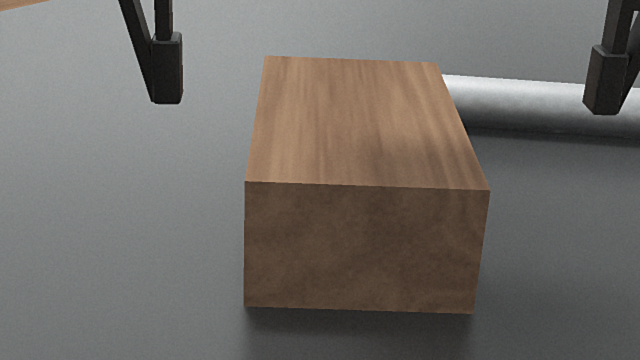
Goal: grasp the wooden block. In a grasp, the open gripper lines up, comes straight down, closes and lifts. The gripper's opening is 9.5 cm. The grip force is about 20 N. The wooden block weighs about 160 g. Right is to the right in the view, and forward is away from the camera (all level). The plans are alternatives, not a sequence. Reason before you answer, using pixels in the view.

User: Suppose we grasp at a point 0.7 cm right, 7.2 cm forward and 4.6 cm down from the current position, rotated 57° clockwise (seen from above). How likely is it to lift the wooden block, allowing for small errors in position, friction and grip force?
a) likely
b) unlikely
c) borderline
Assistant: Open fingertips: (299, 115) and (487, 218)
Their height above the table: 2.0 cm
Way in: a finger hits the wooden block at (284, 65).
Answer: b

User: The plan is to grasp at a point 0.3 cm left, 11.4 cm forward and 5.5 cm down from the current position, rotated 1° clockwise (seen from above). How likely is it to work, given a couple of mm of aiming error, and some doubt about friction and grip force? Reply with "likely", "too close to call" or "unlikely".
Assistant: Open fingertips: (220, 131) and (471, 140)
Their height above the table: 1.1 cm
Way in: clear.
The fingers overlap it by 2.7 cm from their tips.
Width at the pads: 6.3 cm
Once gripped, the pads press on it head-on.
Weight: about 160 g
Center of mass: (354, 166), 4.6 cm horizontally from the middle of where it's gripped
The pads can hold that.
Answer: likely
